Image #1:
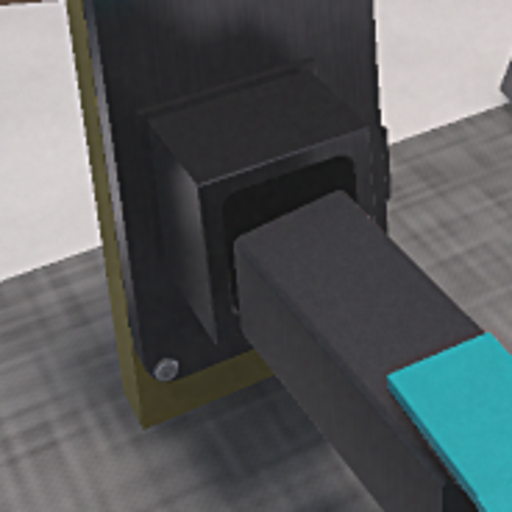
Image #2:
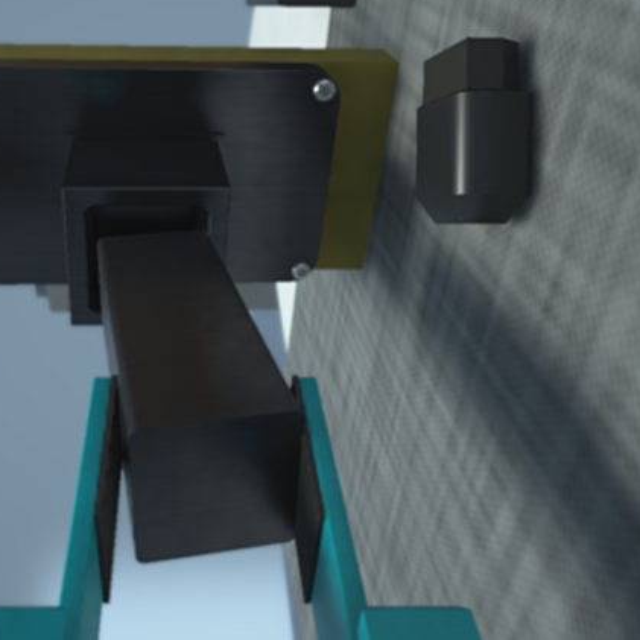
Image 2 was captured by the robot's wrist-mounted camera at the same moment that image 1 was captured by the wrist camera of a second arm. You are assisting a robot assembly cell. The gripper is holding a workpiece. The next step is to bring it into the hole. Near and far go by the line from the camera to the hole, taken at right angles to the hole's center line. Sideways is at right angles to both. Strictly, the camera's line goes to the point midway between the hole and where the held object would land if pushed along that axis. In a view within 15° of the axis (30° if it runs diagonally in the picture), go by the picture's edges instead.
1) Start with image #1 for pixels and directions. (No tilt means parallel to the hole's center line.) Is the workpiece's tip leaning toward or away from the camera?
It's leaning toward the camera.
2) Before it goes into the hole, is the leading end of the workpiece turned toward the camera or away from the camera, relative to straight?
toward
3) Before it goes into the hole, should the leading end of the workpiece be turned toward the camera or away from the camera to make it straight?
away
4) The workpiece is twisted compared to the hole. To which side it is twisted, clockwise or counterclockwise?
Counterclockwise
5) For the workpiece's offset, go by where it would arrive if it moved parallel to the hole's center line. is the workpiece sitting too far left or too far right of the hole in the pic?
too far left
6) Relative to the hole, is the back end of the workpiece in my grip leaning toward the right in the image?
Yes
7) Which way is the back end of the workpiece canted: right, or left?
It's canted right.
